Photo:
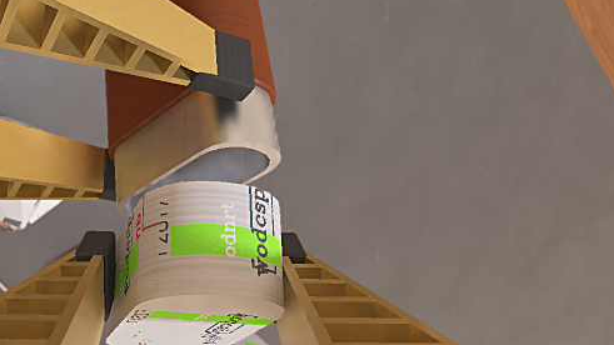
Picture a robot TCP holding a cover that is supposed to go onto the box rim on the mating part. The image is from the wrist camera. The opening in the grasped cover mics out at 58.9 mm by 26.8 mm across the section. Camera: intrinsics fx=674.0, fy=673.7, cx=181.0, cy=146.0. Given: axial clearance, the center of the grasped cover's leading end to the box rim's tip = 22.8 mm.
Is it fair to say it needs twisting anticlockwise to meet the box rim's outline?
No
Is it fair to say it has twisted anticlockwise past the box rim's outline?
Yes
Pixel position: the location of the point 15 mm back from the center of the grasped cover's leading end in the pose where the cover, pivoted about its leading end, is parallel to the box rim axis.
(193, 292)
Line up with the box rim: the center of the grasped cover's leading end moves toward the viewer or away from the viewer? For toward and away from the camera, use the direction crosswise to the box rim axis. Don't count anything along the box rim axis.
away
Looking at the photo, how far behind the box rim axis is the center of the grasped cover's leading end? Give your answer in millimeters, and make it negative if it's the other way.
-23.2
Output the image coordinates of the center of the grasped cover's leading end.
(187, 232)
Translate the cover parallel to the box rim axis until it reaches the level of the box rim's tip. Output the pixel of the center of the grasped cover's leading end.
(179, 150)
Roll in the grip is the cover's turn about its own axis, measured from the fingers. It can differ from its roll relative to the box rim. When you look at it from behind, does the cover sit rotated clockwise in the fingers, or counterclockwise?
clockwise
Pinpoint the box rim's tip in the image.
(194, 186)
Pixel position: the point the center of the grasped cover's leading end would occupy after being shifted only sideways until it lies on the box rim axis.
(202, 261)
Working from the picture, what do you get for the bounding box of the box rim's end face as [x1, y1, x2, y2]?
[117, 141, 280, 221]
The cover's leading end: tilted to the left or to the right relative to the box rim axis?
right
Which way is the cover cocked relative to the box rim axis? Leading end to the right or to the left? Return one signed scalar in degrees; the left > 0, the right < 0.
-5.9
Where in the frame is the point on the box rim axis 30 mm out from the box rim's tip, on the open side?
(205, 286)
